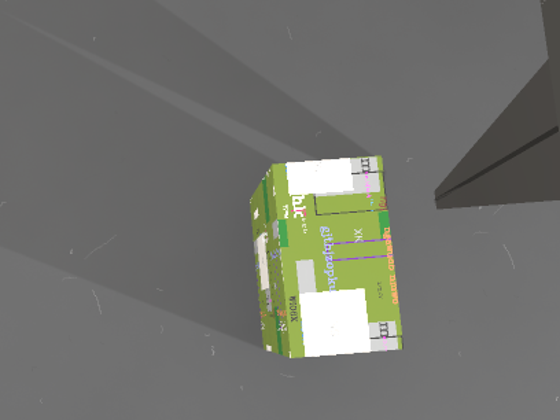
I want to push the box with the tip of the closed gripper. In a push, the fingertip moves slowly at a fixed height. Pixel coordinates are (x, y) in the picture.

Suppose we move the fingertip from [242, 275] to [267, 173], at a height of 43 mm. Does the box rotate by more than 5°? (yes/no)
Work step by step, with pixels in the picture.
In the picture, it goes mostly up.
The center of mass is at [315, 263]. Projected to the push's height, it's at [320, 261].
The push's line passes left of the center of mass.
Pushing up, left of the center of mass, turns it clockwise.
Answer: yes
